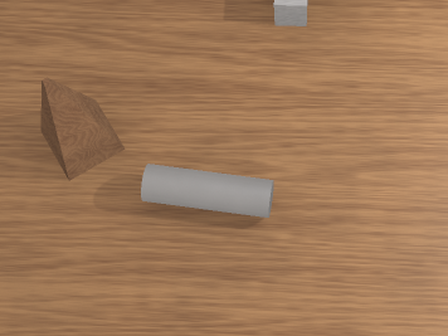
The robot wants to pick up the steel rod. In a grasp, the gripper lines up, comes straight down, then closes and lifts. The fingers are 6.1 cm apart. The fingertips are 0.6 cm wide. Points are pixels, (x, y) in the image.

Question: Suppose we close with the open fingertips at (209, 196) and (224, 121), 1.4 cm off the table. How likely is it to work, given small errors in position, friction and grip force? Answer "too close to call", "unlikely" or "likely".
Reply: unlikely
